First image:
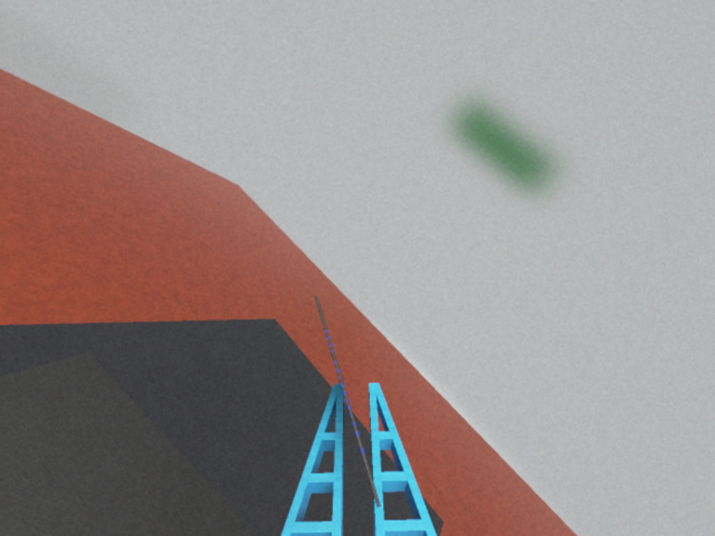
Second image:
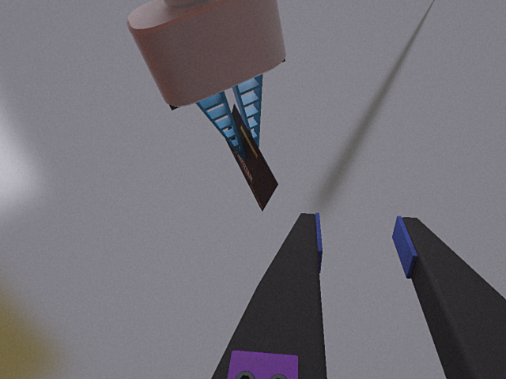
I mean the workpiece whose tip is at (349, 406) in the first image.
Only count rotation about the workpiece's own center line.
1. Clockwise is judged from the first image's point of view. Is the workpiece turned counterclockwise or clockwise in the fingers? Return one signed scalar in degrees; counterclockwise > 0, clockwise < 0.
+17

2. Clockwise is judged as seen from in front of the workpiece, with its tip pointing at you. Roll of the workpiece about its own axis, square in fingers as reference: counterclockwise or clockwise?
Clockwise
